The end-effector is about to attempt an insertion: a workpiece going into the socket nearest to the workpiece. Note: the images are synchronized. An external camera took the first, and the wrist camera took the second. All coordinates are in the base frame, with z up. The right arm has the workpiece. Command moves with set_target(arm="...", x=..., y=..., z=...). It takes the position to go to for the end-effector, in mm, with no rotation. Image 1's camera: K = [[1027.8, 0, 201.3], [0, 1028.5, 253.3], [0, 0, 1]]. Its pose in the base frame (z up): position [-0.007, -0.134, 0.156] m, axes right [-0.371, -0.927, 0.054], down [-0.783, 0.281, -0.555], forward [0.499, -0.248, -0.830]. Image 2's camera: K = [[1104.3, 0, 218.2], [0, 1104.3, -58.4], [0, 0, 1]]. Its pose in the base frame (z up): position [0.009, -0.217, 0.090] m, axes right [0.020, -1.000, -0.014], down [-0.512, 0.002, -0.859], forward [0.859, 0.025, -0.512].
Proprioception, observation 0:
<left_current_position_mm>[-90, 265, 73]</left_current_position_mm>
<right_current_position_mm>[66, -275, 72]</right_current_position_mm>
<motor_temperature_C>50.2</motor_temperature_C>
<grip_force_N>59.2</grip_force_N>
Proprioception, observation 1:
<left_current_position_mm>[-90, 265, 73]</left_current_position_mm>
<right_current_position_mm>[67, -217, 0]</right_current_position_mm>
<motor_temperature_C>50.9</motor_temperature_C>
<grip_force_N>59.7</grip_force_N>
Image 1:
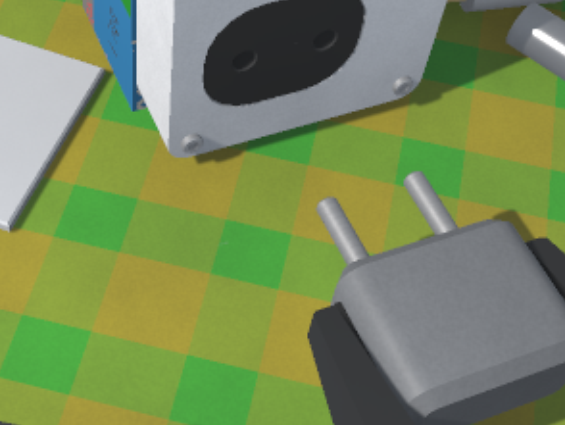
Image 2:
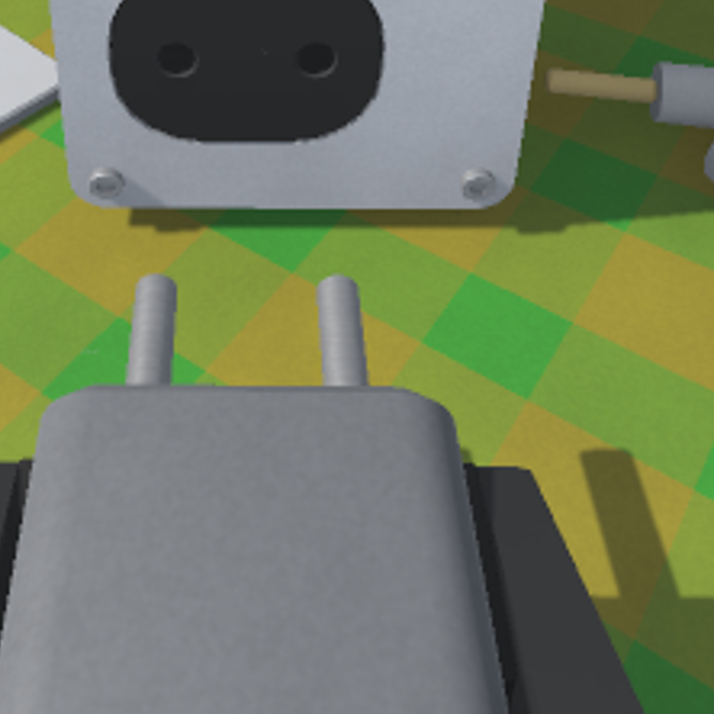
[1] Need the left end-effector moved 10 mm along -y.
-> set_target(arm="left", x=-90, y=255, z=73)
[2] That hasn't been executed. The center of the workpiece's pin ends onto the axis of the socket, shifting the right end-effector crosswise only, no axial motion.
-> set_target(arm="right", x=67, y=-217, z=0)
